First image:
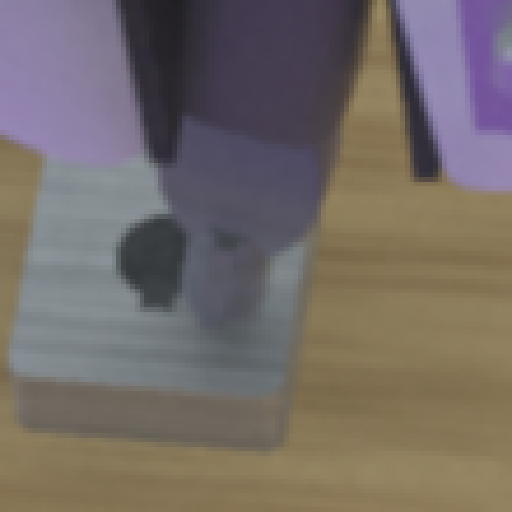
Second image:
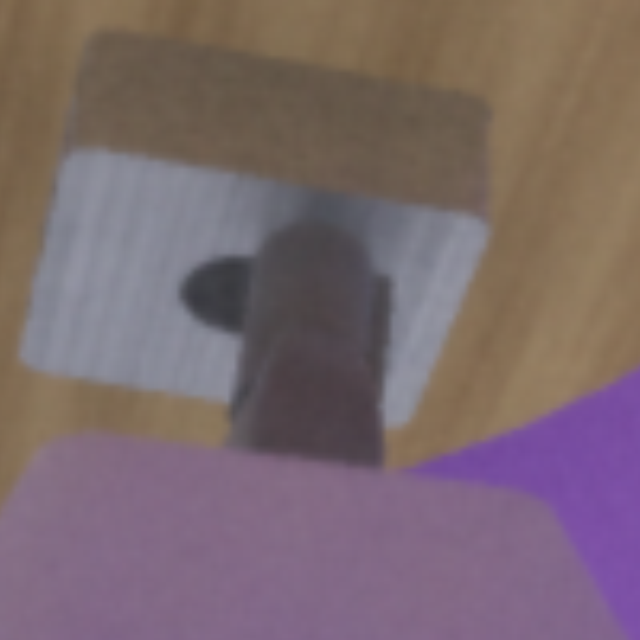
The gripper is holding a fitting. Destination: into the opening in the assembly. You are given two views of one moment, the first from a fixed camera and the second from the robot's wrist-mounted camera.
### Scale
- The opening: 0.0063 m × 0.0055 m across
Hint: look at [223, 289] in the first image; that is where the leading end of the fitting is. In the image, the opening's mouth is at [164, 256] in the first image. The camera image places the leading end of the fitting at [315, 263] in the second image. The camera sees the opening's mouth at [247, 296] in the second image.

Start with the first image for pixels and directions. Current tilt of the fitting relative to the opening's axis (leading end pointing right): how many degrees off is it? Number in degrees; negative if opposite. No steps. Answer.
-9

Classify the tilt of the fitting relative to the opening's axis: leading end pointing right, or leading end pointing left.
left

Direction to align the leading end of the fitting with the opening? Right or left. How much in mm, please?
left, 3.1 mm

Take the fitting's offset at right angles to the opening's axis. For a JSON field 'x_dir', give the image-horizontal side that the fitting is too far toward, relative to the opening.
right

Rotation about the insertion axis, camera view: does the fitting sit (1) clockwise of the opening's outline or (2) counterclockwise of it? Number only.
1

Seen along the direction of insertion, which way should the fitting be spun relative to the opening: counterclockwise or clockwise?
It should be spun counterclockwise.

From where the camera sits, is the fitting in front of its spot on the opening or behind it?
in front

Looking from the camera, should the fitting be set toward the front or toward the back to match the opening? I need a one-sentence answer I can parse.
It should be set toward the back.

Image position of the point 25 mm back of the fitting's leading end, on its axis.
[274, 24]

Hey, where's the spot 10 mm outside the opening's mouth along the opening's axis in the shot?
[155, 160]

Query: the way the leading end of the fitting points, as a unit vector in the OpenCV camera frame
[-0.18, 0.64, 0.75]

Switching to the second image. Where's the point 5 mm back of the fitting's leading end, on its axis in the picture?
[302, 356]

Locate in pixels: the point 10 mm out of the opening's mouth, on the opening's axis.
[225, 513]

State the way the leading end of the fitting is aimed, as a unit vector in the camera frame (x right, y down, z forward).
[0.06, -0.58, 0.81]

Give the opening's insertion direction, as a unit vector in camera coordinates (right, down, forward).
[0.03, -0.70, 0.71]

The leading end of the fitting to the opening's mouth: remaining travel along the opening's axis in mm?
0.5 mm

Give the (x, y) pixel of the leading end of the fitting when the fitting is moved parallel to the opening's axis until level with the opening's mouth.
[316, 252]

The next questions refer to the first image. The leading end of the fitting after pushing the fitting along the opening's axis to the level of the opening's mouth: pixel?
[224, 294]

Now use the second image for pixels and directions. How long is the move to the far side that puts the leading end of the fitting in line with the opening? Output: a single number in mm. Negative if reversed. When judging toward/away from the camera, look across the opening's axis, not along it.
3.3

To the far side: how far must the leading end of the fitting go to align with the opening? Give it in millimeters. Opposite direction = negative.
3.3
